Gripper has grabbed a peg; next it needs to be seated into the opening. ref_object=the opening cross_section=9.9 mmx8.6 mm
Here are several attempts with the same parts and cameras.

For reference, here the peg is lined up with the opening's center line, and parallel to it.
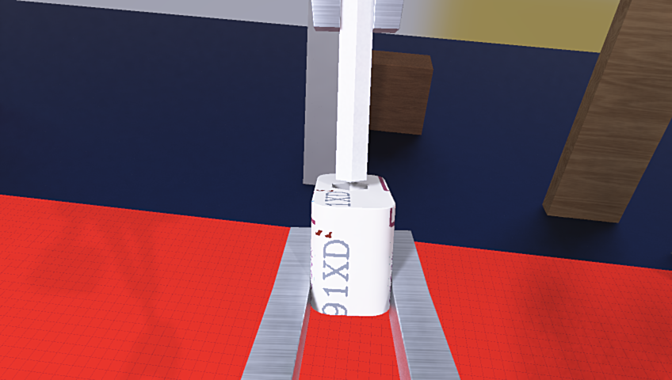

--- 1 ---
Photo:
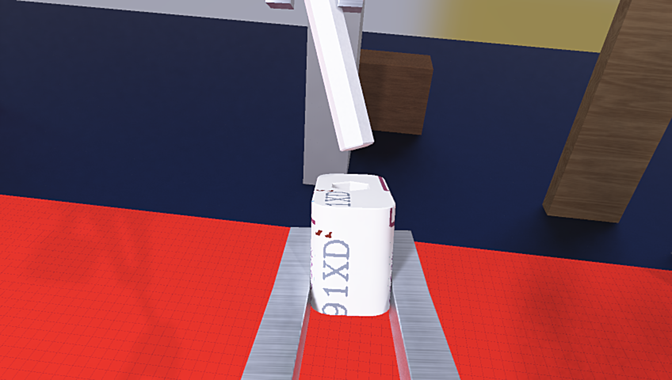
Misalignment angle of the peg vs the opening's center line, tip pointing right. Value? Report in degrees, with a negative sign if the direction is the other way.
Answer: +15
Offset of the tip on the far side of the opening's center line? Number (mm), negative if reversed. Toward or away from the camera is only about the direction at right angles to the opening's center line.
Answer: -0.8
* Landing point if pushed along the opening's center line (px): [355, 186]

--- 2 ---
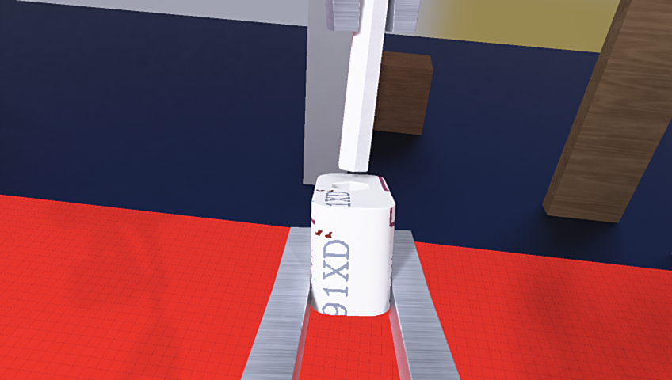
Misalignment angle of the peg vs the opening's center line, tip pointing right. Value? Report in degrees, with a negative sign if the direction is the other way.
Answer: -4
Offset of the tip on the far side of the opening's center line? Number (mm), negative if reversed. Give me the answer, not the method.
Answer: +9.0
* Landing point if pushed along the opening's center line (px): [352, 178]
